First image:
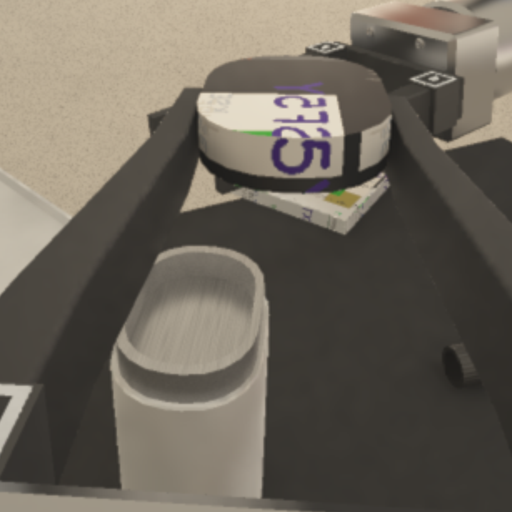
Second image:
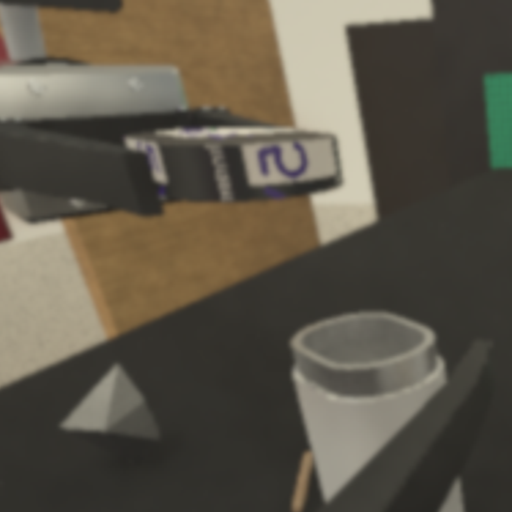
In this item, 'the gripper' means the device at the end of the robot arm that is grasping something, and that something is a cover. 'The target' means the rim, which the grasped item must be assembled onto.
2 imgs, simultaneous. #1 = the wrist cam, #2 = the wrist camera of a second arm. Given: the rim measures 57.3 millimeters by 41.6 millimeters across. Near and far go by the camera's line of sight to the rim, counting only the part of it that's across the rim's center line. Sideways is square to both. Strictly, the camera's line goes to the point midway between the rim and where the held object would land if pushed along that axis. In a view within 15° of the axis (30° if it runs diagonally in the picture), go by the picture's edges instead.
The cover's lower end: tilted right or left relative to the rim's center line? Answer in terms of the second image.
Left

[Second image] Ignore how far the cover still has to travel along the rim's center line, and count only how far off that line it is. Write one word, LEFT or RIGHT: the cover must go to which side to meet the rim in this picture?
RIGHT

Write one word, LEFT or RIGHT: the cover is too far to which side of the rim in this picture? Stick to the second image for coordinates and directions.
LEFT

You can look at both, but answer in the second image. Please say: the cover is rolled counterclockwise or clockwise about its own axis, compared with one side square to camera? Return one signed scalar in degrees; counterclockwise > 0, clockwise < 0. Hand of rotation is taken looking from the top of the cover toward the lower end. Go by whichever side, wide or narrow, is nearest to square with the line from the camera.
+22

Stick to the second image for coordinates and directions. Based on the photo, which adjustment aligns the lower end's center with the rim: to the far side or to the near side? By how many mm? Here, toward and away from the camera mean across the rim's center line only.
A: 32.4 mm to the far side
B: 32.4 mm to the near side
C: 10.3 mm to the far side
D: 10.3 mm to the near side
C

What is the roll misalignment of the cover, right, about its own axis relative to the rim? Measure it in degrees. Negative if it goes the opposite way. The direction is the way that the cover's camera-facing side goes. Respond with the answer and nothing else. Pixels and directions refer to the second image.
+3

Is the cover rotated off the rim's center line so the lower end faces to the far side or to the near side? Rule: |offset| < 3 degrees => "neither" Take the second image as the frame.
neither

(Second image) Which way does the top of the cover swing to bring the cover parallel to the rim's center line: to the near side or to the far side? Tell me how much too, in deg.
Far side, 2 degrees
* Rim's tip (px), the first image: (193, 301)
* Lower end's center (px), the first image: (292, 137)
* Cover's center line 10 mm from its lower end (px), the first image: (293, 102)
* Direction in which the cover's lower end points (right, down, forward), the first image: [0.00, 0.93, 0.36]
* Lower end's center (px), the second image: (243, 184)
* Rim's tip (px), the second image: (362, 338)
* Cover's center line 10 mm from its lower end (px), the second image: (236, 149)
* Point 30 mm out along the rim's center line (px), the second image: (347, 258)
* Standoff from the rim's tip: 58.2 mm
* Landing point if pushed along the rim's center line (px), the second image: (289, 362)
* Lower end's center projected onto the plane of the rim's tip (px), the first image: (283, 310)

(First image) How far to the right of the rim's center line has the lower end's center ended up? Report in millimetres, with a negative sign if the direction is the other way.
+27.3
